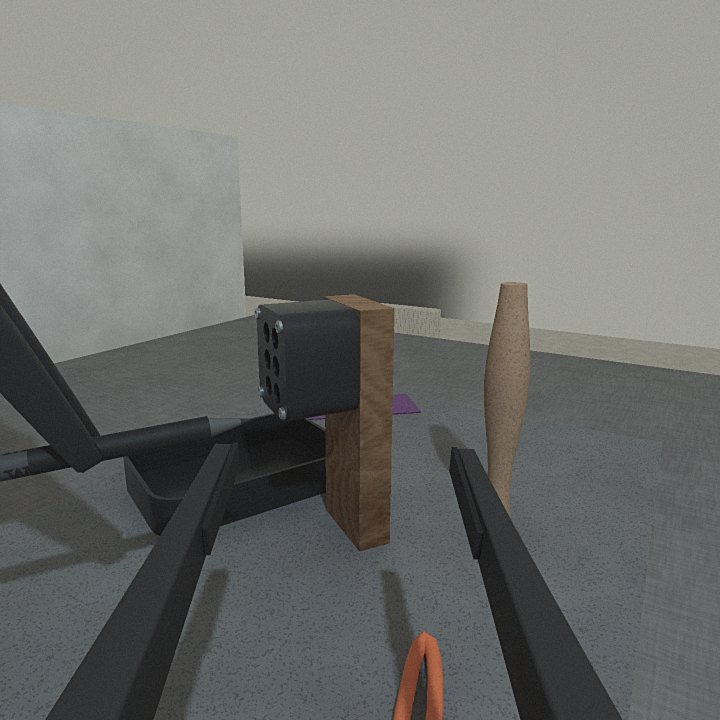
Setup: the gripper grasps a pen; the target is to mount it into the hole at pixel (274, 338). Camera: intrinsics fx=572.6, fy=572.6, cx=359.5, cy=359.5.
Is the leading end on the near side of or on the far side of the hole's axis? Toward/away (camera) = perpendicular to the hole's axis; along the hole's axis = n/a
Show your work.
Leading end at (250, 419), hole at (274, 338)
Gap along the axis ≈ 23.1 mm
Pushed straight in, it lands at (299, 411)
Its miss has a component of 15.6 px to the near side
Scale that way ≈ 0.62 px/mm
Offset = 15.6 / 0.62 = 25.2 mm
Answer: near side
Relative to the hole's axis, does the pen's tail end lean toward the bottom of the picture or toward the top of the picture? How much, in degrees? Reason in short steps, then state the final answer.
Leading end at (250, 419)
50 mm back along its center line: (128, 443)
If it were straight, that would be at (128, 438)
The difference has a component of 4.4 px toward the bottom of the picture
At about 2.48 px/mm, that's 4.4 / 2.48 = 1.8 mm
Its tail end leans asin(1.8 / 50) = 2° that way, so its leading end points toward the top of the picture
Answer: down, 2°
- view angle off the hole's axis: 74°
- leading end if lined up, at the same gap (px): (228, 342)
